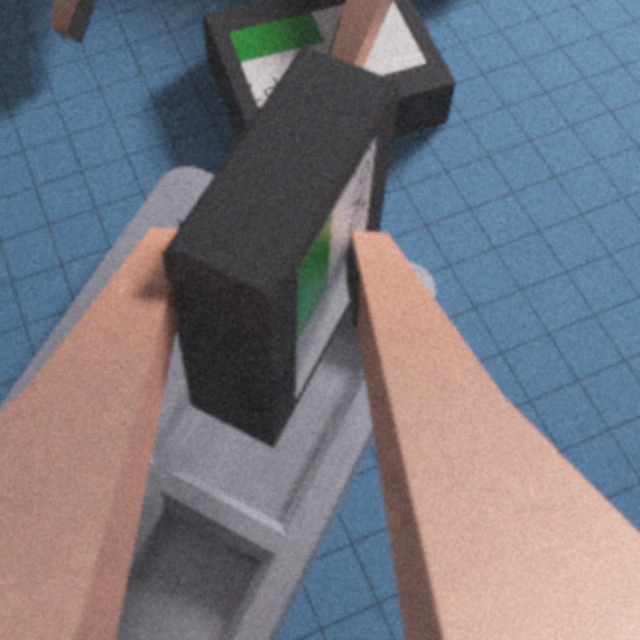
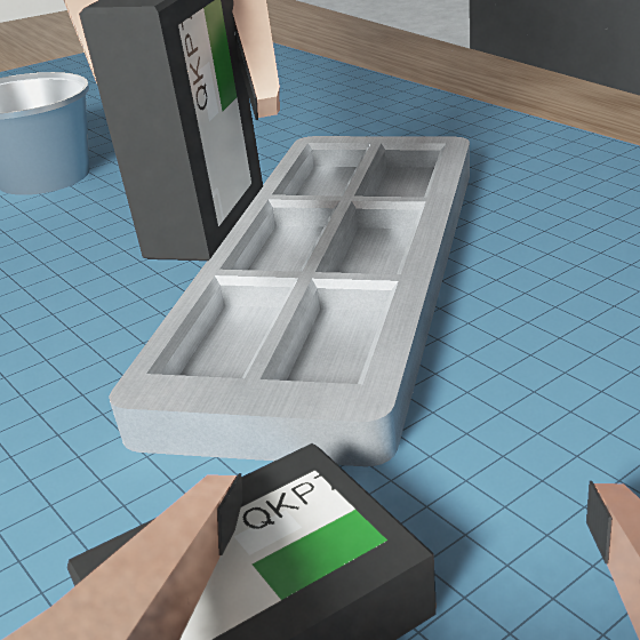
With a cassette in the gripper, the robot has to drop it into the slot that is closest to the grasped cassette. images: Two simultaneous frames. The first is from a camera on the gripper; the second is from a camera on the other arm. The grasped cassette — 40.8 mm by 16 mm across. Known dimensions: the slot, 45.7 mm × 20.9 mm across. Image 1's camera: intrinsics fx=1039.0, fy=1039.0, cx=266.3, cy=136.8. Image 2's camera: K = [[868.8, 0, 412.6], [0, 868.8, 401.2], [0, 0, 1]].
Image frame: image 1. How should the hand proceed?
It's lined up and straight, so slide it straight in.
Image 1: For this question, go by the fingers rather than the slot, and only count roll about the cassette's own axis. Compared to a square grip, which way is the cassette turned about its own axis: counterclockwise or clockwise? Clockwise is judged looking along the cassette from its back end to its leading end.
Clockwise
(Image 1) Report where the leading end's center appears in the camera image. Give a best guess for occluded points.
[287, 330]
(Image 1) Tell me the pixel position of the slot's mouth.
[287, 392]
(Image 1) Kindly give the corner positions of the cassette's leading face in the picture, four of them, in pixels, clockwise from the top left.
[301, 231], [369, 262], [271, 443], [198, 405]
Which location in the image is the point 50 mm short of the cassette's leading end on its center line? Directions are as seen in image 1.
[287, 171]
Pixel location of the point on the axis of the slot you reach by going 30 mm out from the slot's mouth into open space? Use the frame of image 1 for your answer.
[287, 325]
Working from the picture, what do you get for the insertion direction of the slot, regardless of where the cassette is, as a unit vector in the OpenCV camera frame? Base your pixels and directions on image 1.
[0.02, 0.59, 0.80]
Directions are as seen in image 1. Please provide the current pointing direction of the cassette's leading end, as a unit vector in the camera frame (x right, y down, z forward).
[0.02, 0.59, 0.80]
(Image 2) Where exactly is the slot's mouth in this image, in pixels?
[228, 322]
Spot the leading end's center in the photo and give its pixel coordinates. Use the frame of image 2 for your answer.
[207, 222]
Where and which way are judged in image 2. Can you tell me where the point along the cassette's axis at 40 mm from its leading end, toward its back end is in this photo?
[172, 50]
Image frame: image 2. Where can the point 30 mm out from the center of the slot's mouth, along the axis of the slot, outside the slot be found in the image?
[206, 215]
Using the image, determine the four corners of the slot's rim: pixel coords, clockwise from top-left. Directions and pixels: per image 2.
[219, 279], [290, 281], [239, 373], [156, 369]
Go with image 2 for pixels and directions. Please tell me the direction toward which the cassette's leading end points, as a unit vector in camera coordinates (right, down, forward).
[0.05, 0.80, 0.59]
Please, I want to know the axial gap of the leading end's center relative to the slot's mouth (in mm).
28 mm
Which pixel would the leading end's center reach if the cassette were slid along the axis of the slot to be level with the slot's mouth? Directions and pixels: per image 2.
[228, 322]
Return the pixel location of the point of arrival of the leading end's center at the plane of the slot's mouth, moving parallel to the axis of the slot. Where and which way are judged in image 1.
[288, 392]
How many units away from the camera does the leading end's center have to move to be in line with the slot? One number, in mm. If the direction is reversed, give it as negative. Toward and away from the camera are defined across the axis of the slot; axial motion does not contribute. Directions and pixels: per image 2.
0
